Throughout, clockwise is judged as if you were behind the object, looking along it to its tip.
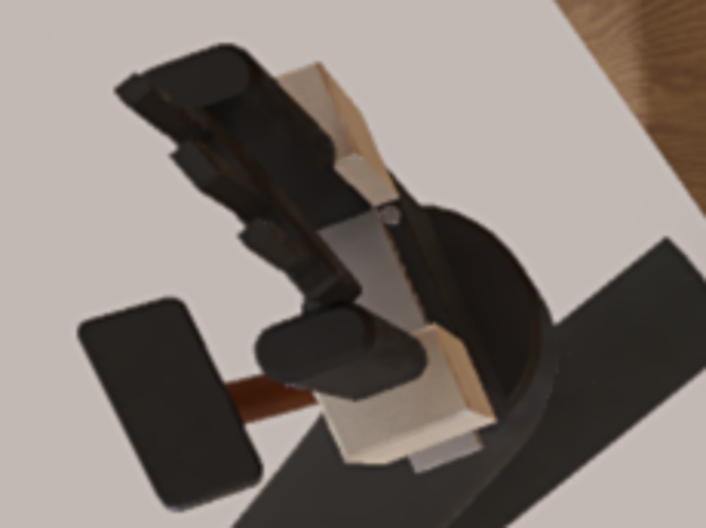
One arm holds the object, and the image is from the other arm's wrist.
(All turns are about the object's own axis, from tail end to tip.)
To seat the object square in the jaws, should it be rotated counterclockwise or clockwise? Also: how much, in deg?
17 degrees counterclockwise
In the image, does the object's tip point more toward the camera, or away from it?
toward
